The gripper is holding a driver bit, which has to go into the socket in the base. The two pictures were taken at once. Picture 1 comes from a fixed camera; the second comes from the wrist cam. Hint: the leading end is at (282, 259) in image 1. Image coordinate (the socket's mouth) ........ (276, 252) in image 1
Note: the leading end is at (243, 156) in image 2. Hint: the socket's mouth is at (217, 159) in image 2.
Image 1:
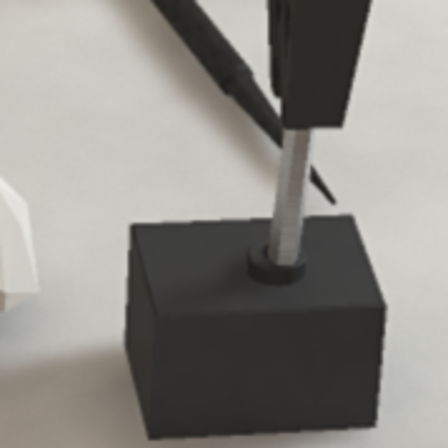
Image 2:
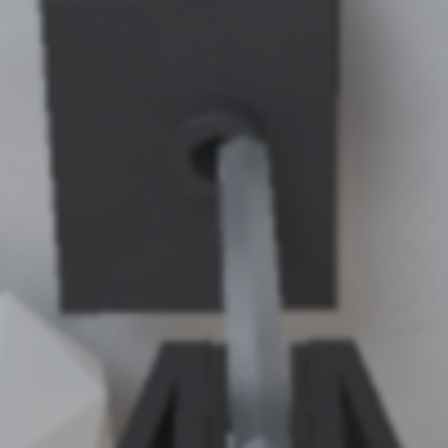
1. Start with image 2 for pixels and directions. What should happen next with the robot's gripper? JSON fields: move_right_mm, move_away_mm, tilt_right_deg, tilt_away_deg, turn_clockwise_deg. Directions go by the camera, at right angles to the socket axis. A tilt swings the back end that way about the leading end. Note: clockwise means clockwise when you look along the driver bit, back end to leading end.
{"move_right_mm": -2.8, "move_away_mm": 0.6, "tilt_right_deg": -2, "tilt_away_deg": 3, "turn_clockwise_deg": -1}
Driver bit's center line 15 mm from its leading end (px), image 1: (291, 193)
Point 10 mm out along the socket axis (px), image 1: (279, 207)
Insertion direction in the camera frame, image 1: [-0.07, 0.87, 0.49]
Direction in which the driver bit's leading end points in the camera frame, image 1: [-0.12, 0.85, 0.52]
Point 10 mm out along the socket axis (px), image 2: (215, 222)
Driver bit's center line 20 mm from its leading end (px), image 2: (250, 281)
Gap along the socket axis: 0 mm
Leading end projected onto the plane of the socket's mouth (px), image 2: (243, 155)
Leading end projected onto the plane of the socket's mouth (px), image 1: (282, 260)
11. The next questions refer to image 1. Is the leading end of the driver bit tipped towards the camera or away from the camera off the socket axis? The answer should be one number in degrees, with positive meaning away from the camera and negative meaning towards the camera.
+2
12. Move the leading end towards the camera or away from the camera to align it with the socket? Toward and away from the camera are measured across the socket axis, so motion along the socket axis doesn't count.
Away
